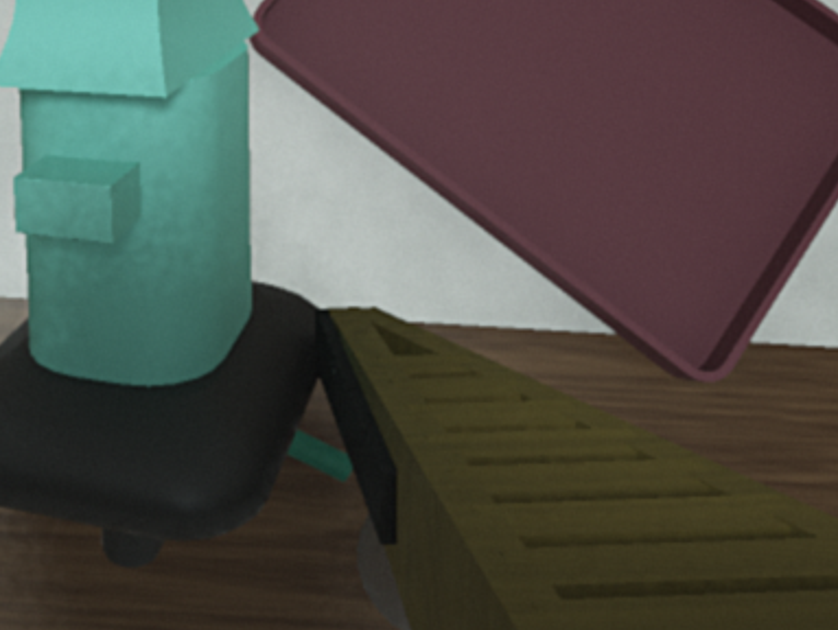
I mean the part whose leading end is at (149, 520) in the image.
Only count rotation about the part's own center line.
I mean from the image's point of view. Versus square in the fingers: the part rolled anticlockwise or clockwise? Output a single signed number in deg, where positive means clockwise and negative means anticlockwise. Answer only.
21
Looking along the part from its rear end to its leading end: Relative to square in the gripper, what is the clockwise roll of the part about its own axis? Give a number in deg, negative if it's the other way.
21
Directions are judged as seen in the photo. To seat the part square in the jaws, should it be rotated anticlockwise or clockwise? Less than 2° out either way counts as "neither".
Anticlockwise
